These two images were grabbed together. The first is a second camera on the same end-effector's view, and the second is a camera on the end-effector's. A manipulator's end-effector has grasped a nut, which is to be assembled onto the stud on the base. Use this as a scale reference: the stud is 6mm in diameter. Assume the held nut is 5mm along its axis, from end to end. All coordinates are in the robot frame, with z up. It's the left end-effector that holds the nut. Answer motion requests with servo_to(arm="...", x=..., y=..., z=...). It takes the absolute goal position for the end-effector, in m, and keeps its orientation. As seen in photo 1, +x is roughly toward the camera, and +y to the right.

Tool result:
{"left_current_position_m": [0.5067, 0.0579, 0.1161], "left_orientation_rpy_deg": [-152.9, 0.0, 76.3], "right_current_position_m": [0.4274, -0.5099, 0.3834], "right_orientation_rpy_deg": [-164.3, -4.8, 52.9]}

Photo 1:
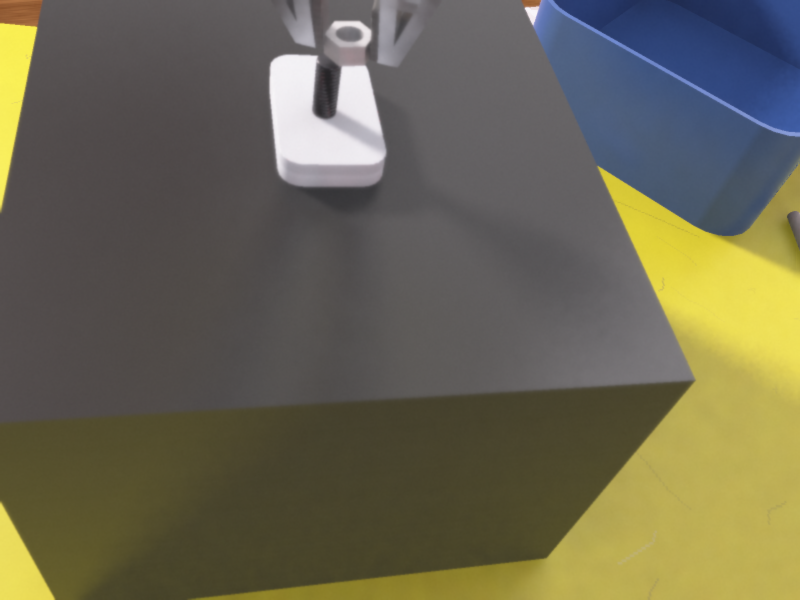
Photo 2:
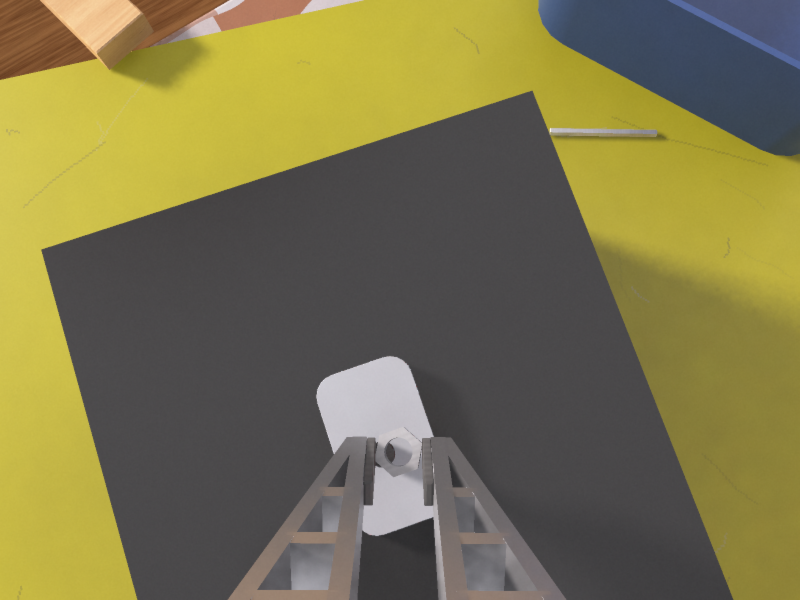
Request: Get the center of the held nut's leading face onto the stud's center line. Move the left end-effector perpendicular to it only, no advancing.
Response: servo_to(arm="left", x=0.5064, y=0.0538, z=0.1161)
